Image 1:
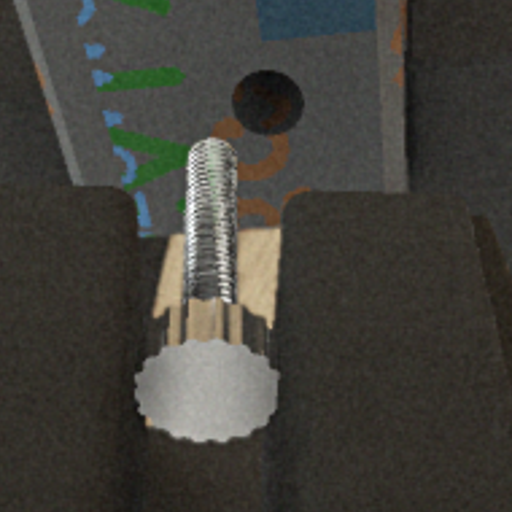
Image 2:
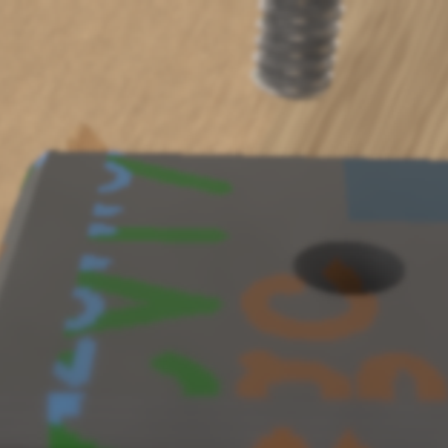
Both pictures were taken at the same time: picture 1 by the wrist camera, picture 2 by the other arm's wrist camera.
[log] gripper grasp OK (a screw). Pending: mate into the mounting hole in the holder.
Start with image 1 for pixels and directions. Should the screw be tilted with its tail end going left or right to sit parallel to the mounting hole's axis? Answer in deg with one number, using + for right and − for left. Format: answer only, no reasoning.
-7
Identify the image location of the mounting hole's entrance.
[267, 103]
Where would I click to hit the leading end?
[212, 158]
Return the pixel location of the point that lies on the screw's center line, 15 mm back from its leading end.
[209, 333]
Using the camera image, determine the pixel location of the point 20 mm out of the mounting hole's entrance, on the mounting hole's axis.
[228, 319]
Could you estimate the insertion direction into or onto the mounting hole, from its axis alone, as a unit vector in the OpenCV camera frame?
[0.14, -0.77, 0.62]
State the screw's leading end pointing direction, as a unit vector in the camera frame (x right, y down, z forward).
[0.02, -0.78, 0.63]
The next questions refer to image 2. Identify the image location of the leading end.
[290, 84]
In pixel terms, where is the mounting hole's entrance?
[348, 267]
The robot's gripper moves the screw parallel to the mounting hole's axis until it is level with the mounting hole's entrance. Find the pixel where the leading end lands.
[285, 258]
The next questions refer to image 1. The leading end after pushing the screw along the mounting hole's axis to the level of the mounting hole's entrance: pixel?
[226, 98]
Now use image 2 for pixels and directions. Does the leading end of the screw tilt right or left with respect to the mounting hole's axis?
Left
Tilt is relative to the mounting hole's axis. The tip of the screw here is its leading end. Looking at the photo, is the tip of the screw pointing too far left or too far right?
It's pointing too far left.
